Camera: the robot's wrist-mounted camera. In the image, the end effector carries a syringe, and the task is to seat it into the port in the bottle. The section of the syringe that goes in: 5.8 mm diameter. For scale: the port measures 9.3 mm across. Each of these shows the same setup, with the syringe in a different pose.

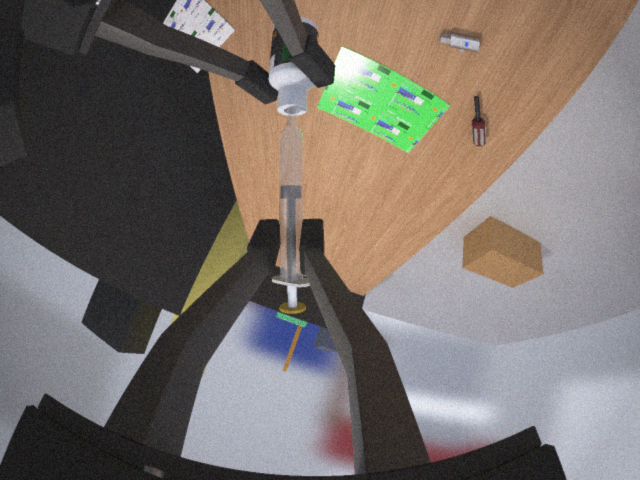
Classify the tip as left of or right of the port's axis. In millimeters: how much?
0.0 mm
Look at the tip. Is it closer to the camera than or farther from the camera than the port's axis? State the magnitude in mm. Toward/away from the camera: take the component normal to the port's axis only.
closer, 4.6 mm
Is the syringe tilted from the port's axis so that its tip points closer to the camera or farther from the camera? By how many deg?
0°
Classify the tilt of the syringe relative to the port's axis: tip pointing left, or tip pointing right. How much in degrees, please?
0°
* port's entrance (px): [292, 110]
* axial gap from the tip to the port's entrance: 0.1 mm

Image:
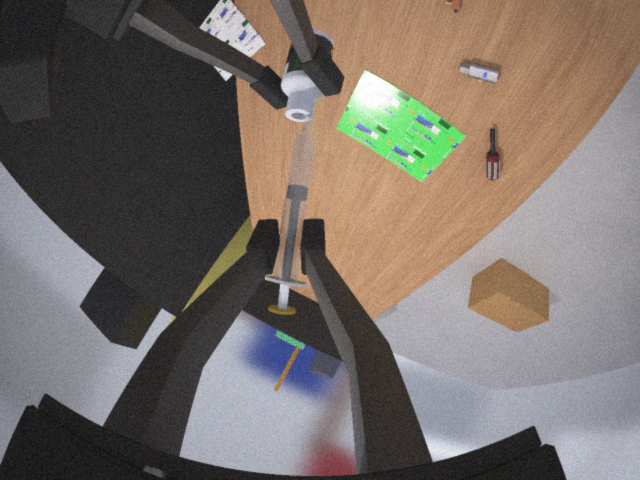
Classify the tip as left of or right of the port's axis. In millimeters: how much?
right, 6.0 mm
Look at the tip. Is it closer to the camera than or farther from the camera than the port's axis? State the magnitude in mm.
closer, 2.7 mm
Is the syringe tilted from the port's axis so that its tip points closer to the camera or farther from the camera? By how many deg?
farther, 3°
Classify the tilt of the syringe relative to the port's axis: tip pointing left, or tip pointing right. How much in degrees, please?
right, 1°
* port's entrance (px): [298, 116]
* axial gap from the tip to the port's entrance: 0.3 mm
